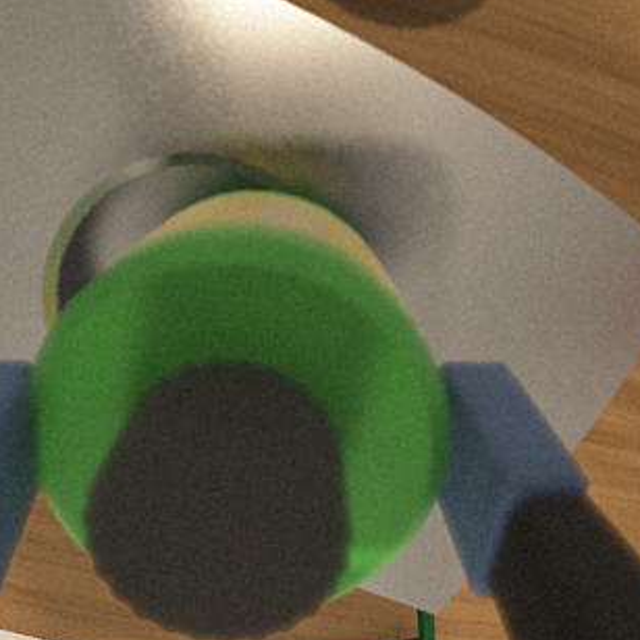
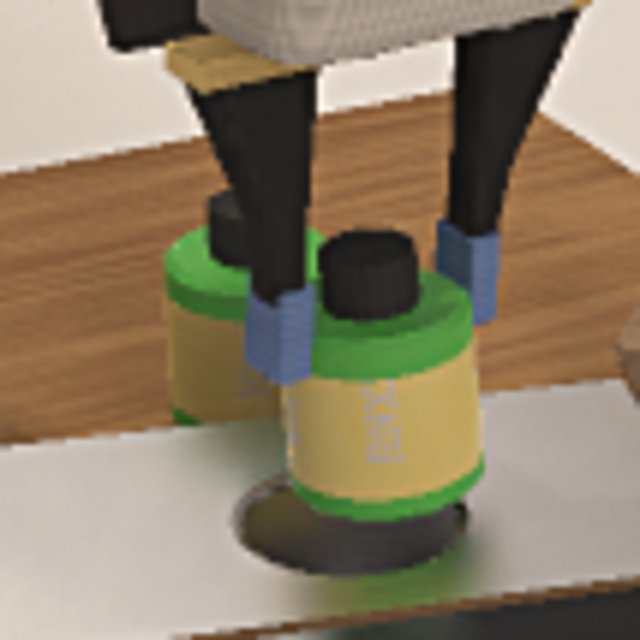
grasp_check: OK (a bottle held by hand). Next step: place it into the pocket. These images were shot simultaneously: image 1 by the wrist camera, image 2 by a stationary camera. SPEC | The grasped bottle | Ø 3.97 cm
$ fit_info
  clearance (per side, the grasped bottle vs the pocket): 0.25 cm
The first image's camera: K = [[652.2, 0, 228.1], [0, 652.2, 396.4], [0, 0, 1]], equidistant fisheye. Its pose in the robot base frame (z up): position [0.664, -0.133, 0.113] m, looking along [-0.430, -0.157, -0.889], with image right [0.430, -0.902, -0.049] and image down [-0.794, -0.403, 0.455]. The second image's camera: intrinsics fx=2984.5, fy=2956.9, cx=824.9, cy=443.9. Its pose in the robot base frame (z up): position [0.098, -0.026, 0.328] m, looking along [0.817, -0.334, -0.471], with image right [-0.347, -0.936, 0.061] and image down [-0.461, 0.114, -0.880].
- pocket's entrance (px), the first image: [192, 310]
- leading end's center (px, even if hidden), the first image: [256, 324]
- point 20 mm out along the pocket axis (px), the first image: [176, 363]
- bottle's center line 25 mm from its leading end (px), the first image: [244, 391]
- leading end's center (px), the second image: [389, 480]
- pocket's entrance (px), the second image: [350, 517]
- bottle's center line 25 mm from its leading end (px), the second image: [378, 373]
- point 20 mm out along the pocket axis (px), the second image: [349, 432]
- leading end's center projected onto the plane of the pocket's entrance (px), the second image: [389, 502]
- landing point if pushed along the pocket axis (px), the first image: [257, 312]
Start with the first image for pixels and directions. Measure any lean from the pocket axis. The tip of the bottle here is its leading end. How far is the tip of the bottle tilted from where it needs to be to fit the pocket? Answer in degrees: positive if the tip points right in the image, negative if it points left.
+3°
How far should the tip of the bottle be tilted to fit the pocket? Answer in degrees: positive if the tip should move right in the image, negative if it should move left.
-3°
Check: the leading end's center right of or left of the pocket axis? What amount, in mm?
right, 9.9 mm
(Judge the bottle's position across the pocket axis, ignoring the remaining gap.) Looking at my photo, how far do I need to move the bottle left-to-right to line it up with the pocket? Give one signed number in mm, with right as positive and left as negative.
-9.9 mm
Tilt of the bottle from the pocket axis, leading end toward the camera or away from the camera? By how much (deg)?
away, 3 degrees
